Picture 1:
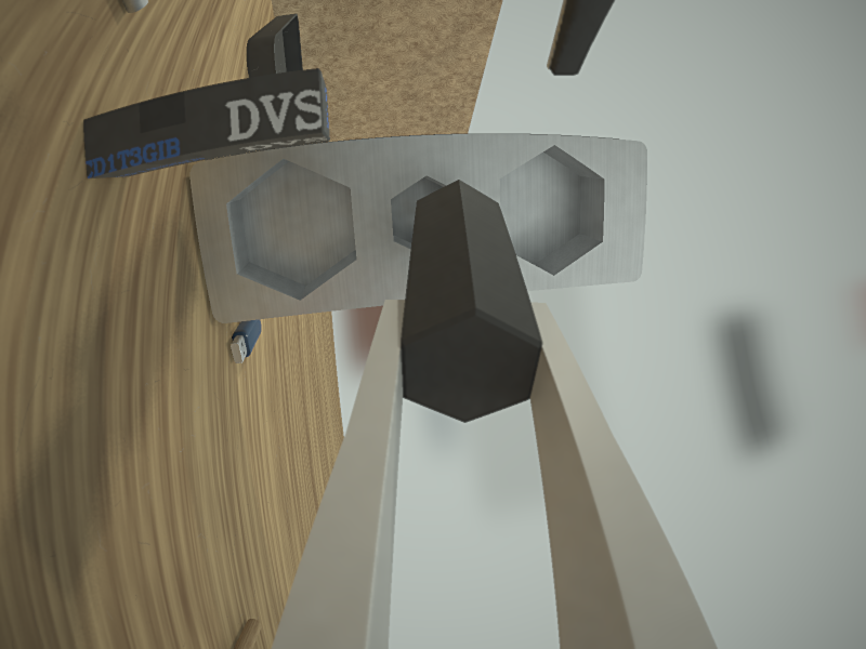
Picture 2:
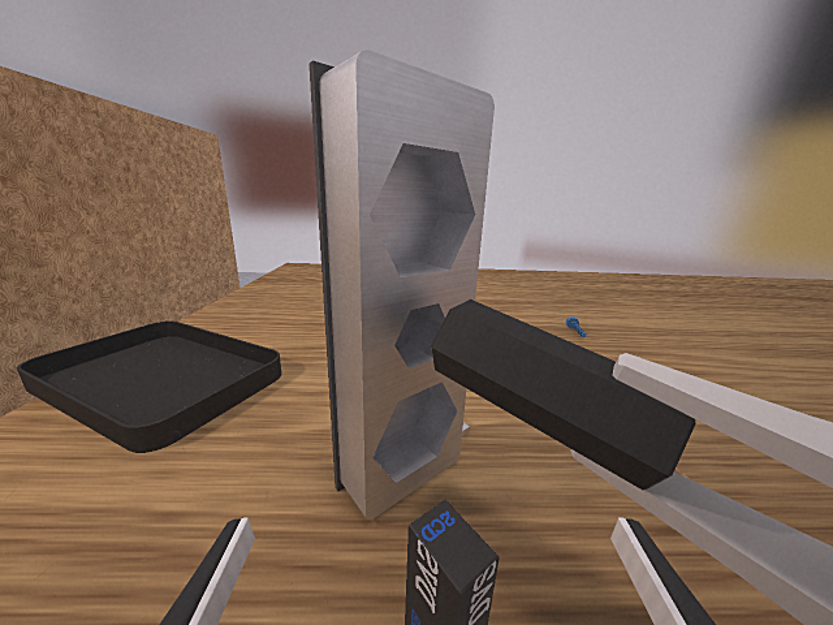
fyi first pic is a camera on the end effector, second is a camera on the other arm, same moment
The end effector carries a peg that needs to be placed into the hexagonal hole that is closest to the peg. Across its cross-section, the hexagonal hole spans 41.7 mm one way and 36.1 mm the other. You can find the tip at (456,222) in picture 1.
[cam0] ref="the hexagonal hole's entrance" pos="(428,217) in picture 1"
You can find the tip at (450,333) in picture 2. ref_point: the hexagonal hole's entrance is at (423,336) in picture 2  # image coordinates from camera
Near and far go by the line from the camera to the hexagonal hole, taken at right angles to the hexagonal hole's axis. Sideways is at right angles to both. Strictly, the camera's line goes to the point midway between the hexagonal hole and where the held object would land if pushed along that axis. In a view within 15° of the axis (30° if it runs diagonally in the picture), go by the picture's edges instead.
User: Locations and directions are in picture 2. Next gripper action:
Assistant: Tilt the peg's back end 19° toward the viewer, pivoting on its tip. Roll it 2° anticlockwise, as seen from its back end. Shift the peg 7.9 mm toward the bottom of the picture and 4.8 mm away from the viewer. Then slide it straight in.
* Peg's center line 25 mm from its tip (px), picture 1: (459,246)
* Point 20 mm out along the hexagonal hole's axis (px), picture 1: (436,222)
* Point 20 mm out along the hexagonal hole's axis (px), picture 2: (448,348)
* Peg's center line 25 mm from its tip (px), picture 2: (494,355)
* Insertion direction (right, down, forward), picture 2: [-0.64, -0.27, 0.72]
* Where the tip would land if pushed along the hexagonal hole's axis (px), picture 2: (424,321)
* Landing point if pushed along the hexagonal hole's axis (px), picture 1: (447,216)
